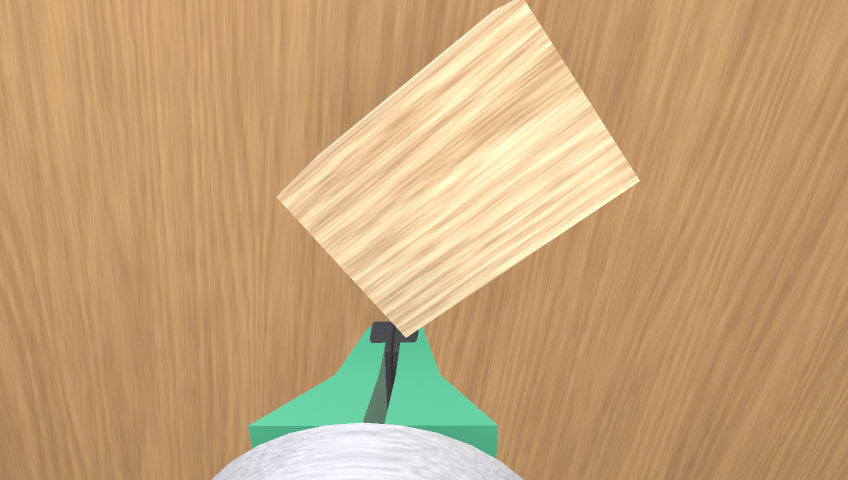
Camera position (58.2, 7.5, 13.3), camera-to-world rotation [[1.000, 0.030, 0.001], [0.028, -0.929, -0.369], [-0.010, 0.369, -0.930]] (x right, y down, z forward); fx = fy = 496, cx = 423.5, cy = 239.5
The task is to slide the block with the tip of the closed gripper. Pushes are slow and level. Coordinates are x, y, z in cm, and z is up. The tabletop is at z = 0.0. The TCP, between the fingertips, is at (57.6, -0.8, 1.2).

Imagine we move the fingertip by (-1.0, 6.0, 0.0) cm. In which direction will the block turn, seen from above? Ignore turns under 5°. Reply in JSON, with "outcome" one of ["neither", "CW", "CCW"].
{"outcome": "CW"}
